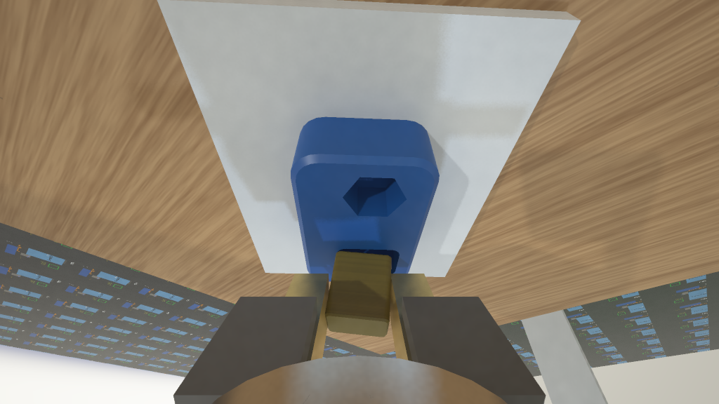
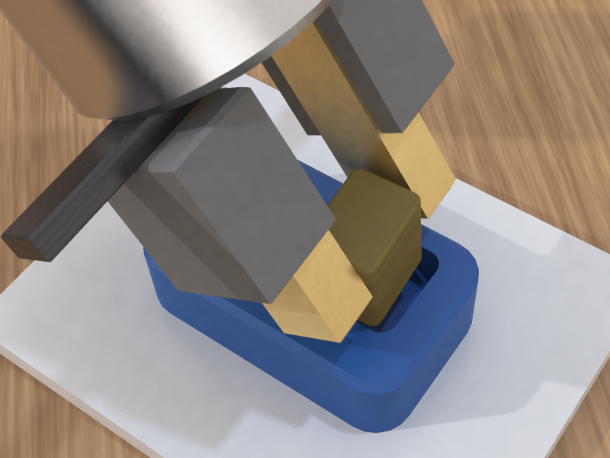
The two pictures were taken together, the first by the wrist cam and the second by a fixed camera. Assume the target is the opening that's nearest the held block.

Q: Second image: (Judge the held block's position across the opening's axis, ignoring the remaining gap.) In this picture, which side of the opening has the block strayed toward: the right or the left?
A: It has strayed toward the left.
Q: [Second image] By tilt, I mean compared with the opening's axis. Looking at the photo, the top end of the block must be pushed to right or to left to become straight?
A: right
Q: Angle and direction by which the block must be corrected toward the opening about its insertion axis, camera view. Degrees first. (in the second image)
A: 2.4° clockwise
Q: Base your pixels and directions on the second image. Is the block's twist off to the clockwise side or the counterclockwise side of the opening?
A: counterclockwise
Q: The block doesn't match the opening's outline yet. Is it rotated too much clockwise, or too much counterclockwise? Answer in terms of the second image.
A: It's rotated too much counterclockwise.
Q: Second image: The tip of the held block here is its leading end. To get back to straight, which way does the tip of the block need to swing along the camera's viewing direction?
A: Toward the camera
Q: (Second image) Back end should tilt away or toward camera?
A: away
